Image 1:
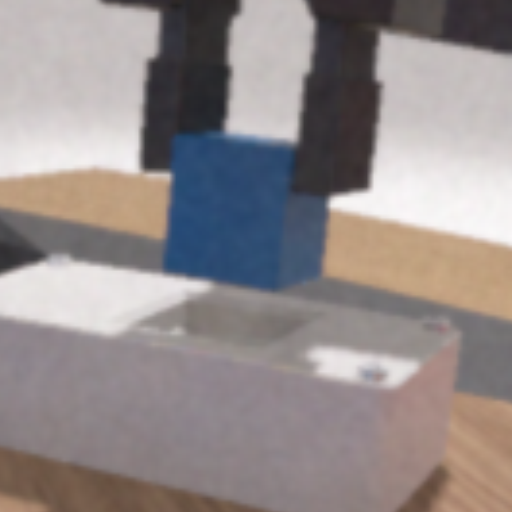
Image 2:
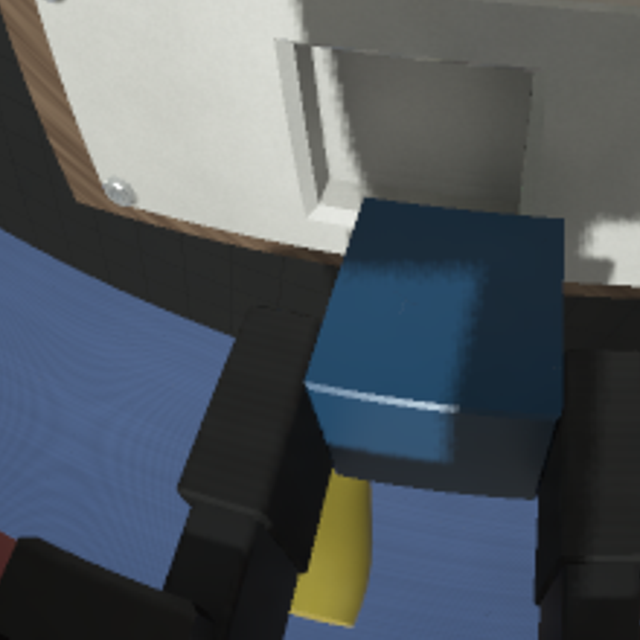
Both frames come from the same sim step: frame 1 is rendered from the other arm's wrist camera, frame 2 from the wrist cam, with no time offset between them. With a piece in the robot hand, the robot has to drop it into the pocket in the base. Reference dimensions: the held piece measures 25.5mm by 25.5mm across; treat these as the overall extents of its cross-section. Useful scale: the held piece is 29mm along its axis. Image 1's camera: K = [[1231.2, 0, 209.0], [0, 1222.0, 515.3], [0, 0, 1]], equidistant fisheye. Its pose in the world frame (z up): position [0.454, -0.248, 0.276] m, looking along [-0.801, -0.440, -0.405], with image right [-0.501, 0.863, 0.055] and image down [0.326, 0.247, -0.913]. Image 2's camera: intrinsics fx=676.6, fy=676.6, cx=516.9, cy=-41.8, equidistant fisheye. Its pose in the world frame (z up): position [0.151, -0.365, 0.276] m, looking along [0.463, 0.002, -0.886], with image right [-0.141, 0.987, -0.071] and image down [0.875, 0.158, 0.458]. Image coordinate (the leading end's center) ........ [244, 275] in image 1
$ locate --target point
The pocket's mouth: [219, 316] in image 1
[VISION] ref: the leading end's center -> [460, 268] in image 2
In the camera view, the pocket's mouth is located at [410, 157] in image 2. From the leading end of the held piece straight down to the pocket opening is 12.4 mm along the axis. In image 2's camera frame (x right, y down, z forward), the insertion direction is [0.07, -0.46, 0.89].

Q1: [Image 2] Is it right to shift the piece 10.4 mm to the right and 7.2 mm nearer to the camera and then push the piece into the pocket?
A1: No. That move goes the wrong way. Tilt the piece's back end 3 degrees further from the camera, pivoting on its leading end. Shift the piece 10.4 mm to the left and 7.2 mm nearer to the camera. Then guide it straight in.
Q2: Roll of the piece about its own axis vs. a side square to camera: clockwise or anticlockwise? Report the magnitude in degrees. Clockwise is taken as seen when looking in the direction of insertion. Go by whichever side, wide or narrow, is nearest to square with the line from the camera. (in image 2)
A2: 4 degrees anticlockwise
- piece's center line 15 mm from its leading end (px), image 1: [251, 205]
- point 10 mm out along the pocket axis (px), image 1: [221, 272]
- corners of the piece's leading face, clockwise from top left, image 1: [165, 273], [217, 260], [319, 277], [274, 292]
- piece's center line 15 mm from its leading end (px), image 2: [447, 357]
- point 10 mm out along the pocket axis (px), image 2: [395, 208]
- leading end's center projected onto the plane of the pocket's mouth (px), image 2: [471, 204]
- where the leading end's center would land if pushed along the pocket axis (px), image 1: [240, 331]
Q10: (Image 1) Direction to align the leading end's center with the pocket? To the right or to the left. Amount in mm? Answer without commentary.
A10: 4.8 mm left
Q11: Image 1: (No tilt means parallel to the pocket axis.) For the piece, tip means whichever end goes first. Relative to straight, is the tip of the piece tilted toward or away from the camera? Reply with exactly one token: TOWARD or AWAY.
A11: TOWARD
